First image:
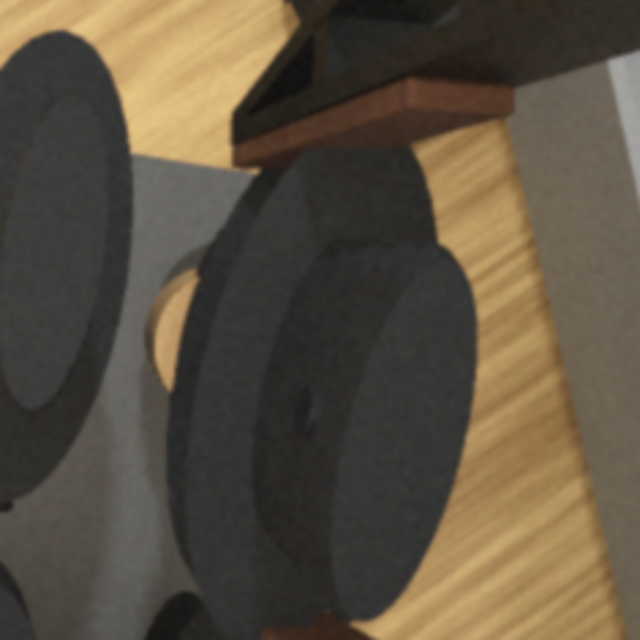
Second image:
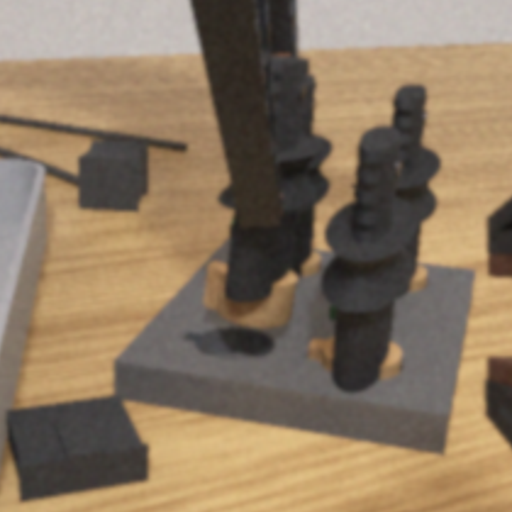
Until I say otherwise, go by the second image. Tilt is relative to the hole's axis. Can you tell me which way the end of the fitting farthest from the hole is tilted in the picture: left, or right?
Right
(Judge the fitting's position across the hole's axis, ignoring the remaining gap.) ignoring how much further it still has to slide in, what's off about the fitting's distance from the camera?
it's too far
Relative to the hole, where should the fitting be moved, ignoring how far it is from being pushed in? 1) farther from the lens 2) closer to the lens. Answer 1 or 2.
2
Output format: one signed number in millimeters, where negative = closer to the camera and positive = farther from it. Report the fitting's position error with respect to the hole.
2.6
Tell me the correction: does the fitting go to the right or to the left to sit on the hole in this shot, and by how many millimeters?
To the left, 4.8 millimeters
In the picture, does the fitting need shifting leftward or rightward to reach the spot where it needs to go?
It needs shifting leftward.
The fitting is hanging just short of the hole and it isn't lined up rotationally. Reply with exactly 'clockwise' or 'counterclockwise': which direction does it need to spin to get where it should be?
counterclockwise
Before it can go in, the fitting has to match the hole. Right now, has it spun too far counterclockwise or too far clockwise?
clockwise
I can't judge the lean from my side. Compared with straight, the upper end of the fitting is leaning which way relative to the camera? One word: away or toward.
away
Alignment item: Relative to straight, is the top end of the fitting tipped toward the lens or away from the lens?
The top end is tipped 5° away from the lens.
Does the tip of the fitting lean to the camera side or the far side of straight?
It leans to the camera side, by 5°.
